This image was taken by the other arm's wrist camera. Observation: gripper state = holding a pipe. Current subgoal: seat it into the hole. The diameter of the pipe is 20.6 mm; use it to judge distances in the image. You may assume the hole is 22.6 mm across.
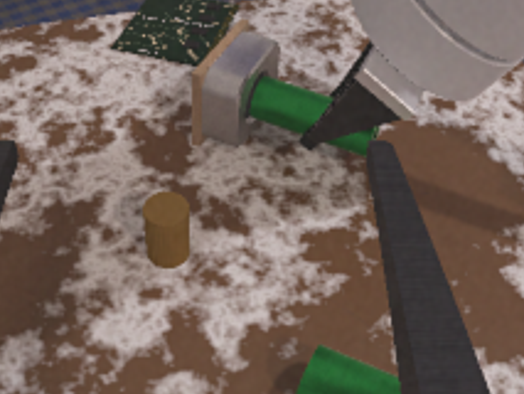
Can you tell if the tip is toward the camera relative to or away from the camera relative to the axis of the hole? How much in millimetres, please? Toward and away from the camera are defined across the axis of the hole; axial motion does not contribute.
Unclear from this view: somewhere between 14.0 mm toward and 3.0 mm away. A closer look or another angle would help.
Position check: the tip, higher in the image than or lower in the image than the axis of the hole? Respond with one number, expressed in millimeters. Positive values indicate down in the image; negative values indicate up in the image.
-0.4
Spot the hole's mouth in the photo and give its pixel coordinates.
[257, 97]
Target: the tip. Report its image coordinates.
[259, 96]
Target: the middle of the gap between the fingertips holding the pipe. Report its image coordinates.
[317, 124]
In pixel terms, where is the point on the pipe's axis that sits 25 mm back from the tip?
[309, 113]
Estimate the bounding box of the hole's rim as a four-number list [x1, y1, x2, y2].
[247, 73, 267, 120]
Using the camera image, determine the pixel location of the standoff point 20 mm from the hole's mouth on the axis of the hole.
[297, 110]
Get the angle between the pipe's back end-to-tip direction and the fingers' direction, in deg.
62
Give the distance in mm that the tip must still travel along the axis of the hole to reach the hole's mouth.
1.1 mm
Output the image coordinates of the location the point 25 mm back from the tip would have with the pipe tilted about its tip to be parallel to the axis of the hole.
[309, 113]
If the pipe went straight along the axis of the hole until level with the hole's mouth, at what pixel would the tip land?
[257, 96]
